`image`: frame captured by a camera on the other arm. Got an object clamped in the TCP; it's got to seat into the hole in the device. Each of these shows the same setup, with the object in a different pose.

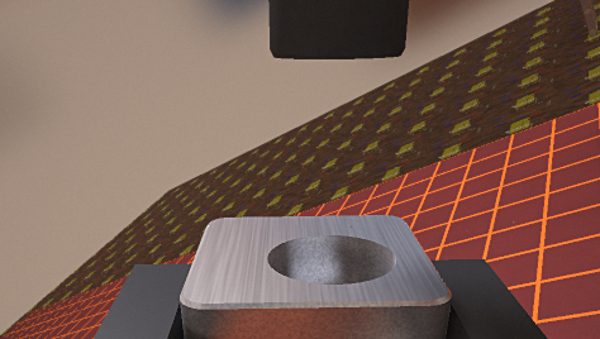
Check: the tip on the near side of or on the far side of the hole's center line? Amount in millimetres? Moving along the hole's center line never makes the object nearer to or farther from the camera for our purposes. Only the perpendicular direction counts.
0.0 mm
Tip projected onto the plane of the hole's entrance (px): (331, 257)
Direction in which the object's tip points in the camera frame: [0.01, 0.89, 0.46]

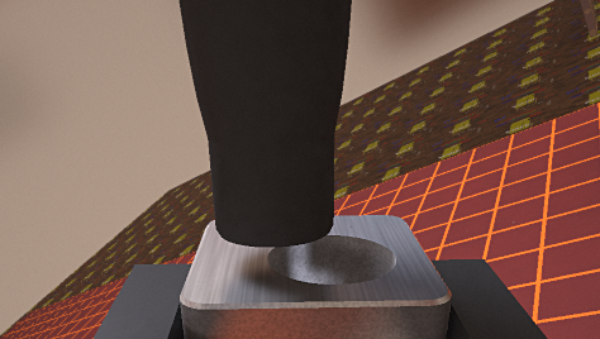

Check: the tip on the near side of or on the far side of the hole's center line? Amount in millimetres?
2.1 mm to the near side
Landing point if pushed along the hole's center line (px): (275, 261)
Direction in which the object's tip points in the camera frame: [0.03, 0.90, 0.43]

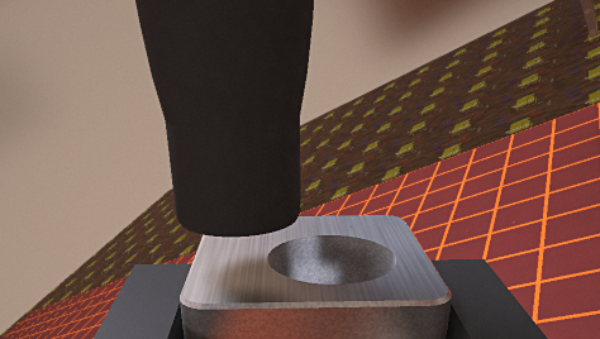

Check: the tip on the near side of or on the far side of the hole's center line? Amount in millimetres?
5.4 mm to the near side
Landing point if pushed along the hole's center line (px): (242, 268)
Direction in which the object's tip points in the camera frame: [0.02, 0.89, 0.45]

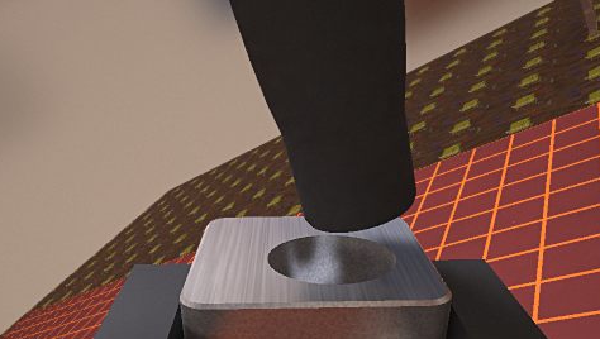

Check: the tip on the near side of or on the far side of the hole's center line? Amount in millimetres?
4.9 mm to the far side
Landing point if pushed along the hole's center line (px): (357, 249)
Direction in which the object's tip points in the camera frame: [0.26, 0.82, 0.52]

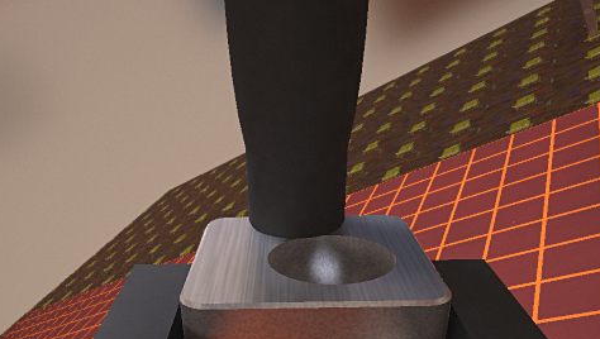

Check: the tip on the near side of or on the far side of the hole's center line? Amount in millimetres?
21.8 mm to the far side
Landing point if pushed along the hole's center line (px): (296, 223)
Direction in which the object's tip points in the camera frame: [0.01, 0.88, 0.47]

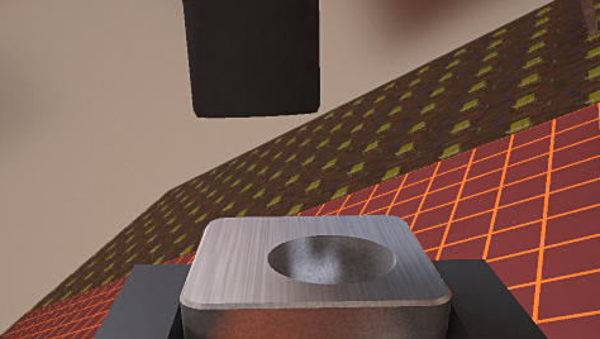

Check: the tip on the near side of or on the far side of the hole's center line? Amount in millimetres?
0.7 mm to the far side
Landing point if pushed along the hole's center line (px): (262, 256)
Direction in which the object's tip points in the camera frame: [0.04, 0.93, 0.37]

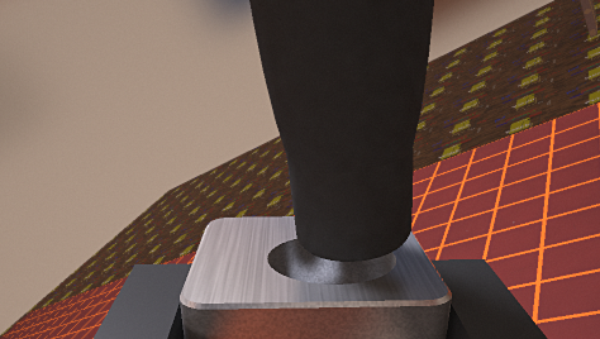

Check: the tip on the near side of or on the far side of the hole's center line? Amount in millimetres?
1.5 mm to the far side
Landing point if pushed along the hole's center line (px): (352, 255)
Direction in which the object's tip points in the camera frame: [0.12, 0.80, 0.58]

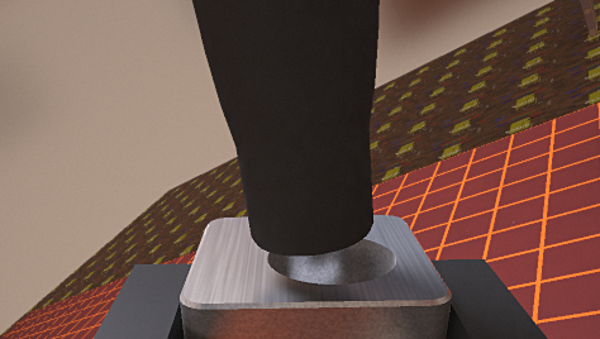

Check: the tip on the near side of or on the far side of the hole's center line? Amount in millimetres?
6.3 mm to the near side
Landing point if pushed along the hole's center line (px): (311, 269)
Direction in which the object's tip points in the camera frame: [0.13, 0.86, 0.50]
